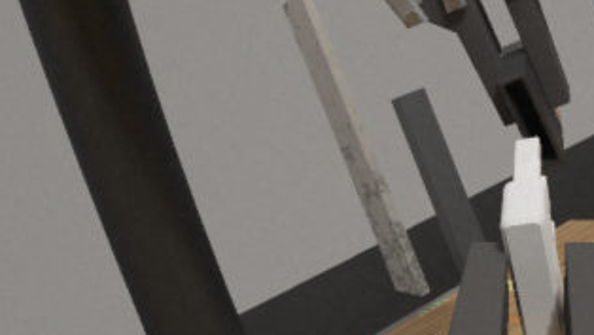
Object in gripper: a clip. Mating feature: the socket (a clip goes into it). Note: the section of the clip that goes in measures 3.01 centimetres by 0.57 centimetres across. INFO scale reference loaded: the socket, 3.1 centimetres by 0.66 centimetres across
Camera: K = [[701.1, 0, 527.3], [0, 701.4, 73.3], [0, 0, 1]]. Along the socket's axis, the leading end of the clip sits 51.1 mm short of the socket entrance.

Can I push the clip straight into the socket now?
No. Turn the clip 14° anticlockwise, as seen from its back end. Shift the clip 1 mm to the left and 6 mm further from the camera. Then guide it straight in.

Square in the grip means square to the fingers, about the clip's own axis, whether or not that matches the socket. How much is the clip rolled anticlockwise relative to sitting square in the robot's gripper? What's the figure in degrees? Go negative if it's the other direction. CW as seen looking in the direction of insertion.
9
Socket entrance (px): (531, 123)
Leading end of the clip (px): (535, 187)
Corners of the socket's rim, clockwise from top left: (502, 86), (522, 78), (559, 159), (540, 166)
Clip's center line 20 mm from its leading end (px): (535, 231)
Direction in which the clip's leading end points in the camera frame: [0.01, -0.35, 0.94]
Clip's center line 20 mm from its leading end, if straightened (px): (535, 231)
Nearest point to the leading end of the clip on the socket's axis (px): (530, 206)
